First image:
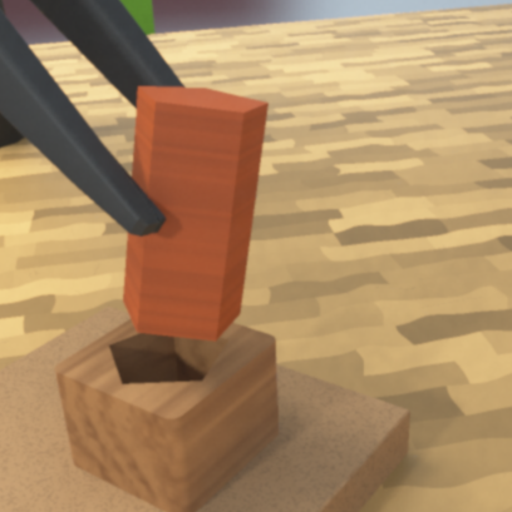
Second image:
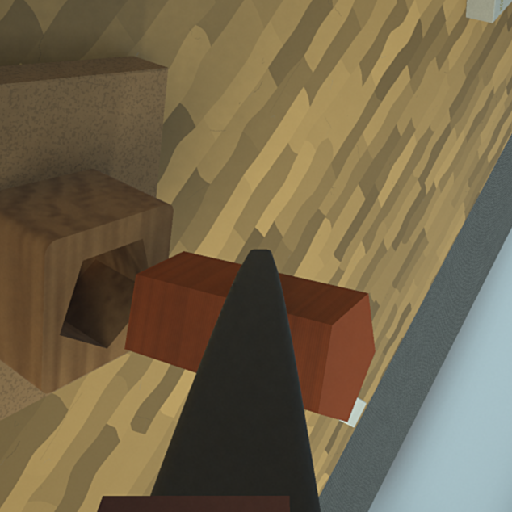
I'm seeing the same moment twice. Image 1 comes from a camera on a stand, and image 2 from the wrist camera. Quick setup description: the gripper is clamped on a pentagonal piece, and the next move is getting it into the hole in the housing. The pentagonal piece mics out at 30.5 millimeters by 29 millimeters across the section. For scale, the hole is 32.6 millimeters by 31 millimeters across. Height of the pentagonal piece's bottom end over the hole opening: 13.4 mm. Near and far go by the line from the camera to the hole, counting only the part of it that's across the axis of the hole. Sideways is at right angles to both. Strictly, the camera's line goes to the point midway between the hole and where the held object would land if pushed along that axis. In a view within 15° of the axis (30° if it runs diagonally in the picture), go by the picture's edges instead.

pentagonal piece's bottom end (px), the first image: (180, 315)
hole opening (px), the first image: (166, 353)
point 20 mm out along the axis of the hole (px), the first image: (159, 286)
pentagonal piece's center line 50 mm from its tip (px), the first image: (200, 116)
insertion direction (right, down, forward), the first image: [0.05, 0.87, 0.49]
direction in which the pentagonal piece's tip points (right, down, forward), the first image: [-0.12, 0.91, 0.39]
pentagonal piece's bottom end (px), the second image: (163, 307)
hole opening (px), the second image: (110, 295)
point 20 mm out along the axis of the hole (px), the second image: (164, 327)
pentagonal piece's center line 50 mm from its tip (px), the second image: (333, 356)
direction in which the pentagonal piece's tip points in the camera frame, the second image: [-0.86, -0.14, 0.49]
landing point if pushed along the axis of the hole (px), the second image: (128, 287)
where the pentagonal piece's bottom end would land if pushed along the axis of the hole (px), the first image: (185, 359)
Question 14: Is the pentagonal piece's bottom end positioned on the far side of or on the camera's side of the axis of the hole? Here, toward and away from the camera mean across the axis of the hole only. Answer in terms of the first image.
camera's side
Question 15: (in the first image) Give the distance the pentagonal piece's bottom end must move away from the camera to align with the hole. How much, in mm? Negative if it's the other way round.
4.2
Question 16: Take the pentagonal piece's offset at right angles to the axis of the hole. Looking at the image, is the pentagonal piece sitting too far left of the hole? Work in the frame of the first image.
No
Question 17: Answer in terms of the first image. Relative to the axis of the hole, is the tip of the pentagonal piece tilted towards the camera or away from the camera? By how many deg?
towards, 5°
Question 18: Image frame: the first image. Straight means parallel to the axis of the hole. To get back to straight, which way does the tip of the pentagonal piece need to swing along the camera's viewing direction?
Away from the camera
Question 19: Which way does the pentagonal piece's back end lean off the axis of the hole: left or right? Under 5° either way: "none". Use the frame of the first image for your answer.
right
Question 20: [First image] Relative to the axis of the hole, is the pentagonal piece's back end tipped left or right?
right
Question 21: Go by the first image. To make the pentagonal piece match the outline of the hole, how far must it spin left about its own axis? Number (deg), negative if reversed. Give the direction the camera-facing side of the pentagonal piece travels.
0
